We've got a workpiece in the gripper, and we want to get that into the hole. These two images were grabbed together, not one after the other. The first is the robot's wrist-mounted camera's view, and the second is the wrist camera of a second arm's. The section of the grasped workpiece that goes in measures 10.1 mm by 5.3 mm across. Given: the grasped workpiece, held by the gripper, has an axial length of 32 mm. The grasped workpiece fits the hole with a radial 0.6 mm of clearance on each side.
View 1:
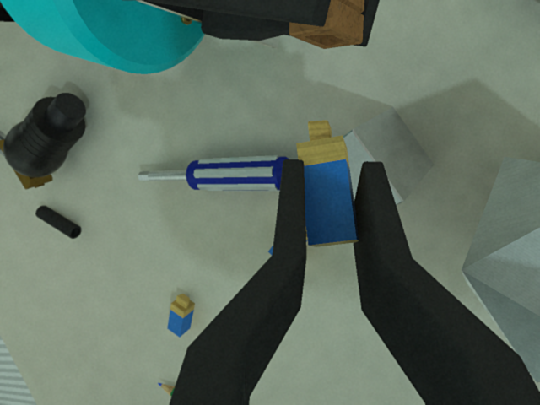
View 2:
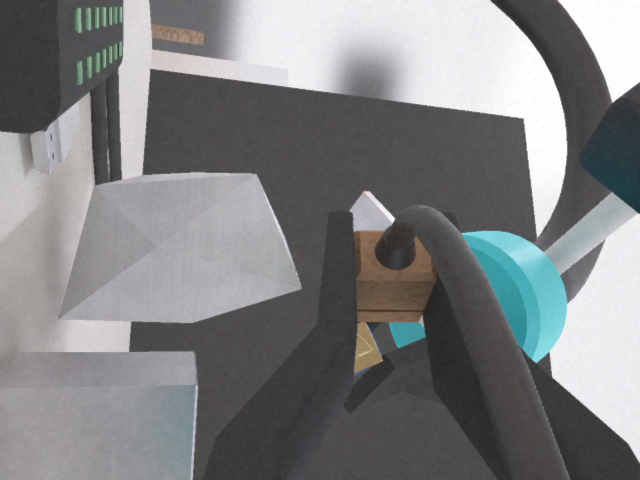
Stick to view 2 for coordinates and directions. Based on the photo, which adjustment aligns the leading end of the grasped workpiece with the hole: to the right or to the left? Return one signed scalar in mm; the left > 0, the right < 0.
-6
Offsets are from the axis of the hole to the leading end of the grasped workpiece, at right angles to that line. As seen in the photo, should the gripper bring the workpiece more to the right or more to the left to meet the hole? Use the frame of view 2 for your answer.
It should bring it more to the right.
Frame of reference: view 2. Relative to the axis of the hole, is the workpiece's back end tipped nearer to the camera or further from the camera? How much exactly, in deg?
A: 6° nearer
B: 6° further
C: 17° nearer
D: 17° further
D
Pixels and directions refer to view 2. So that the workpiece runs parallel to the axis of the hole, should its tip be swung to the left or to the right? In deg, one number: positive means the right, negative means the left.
+5
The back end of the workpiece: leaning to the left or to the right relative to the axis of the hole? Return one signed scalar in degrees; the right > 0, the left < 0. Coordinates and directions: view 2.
+5
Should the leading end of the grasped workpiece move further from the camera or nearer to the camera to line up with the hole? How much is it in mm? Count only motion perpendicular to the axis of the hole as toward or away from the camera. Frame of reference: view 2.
7 mm further
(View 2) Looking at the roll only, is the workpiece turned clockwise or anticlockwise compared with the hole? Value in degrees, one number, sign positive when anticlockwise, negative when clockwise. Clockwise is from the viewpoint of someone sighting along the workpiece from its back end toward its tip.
-23
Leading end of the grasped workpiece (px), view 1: (319, 125)
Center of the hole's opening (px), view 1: (326, 39)
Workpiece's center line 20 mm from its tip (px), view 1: (329, 197)
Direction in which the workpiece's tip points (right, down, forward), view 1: [-0.10, -0.98, 0.16]
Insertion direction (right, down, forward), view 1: [0.02, -0.99, -0.11]
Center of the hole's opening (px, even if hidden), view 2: (383, 300)
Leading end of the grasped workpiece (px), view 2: (351, 348)
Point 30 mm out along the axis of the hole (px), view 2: (373, 341)
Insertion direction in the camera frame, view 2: [-0.01, -0.51, -0.86]
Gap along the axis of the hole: 20 mm
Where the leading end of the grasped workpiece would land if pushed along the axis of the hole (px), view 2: (355, 320)
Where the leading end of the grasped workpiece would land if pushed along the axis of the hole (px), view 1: (322, 48)
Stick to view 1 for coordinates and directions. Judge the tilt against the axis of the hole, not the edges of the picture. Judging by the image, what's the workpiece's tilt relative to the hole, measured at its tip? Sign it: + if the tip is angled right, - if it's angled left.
-9°
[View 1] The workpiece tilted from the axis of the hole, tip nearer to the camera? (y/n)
No
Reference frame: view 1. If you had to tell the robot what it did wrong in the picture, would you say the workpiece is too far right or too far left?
I'd say it's too far left.
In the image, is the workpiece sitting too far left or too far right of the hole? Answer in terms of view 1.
Left
